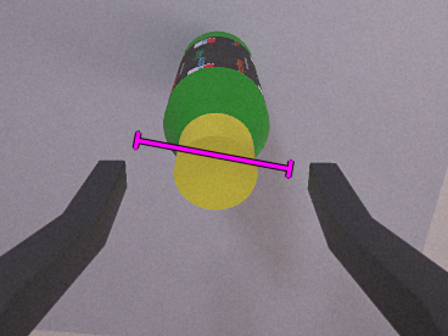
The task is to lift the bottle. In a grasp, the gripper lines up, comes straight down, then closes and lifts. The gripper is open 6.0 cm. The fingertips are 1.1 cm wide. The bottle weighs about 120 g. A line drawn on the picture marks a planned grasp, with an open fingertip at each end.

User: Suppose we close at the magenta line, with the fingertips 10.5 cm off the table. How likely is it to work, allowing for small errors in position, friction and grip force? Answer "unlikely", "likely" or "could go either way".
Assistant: likely
